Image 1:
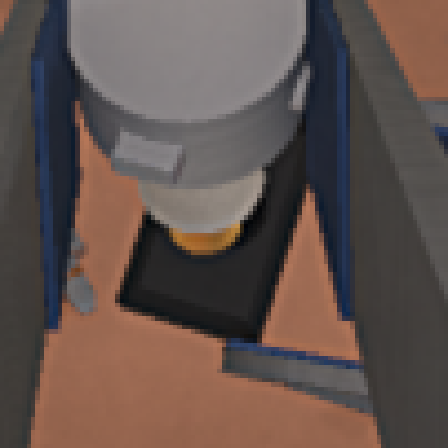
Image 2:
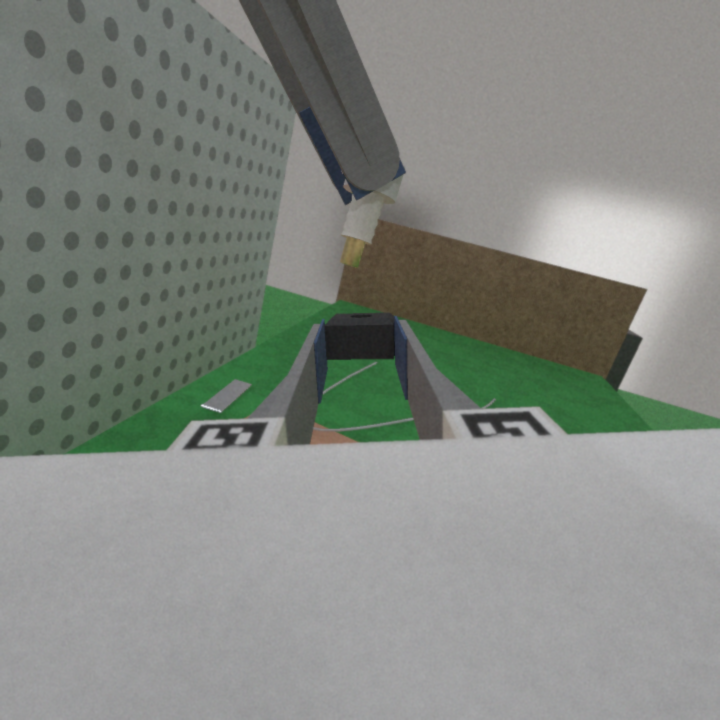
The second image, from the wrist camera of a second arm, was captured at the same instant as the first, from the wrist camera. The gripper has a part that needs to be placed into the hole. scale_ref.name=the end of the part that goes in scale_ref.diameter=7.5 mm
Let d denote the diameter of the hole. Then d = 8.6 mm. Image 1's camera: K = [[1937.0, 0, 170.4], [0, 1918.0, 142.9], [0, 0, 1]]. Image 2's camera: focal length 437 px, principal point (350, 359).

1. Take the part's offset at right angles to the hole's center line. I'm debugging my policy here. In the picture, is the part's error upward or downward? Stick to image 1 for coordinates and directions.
Downward
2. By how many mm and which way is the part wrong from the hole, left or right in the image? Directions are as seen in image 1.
2.5 mm left
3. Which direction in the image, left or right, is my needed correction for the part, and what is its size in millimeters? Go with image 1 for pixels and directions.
Right, 2.5 mm
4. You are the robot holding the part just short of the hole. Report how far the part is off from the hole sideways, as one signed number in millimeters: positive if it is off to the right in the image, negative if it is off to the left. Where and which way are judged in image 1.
-2.5 mm
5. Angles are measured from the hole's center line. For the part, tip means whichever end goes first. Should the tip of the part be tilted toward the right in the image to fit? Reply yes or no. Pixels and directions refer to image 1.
no
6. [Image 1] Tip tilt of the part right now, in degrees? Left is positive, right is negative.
-1.8°
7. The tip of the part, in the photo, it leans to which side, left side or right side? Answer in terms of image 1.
right
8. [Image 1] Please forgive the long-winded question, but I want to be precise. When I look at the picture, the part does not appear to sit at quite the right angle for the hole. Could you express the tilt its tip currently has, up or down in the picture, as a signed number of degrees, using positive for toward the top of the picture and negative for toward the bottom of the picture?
-19.9°
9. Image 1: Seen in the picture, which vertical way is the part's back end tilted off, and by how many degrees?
Up, 19.9°
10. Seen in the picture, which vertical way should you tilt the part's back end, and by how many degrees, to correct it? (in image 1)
Down, 19.9°
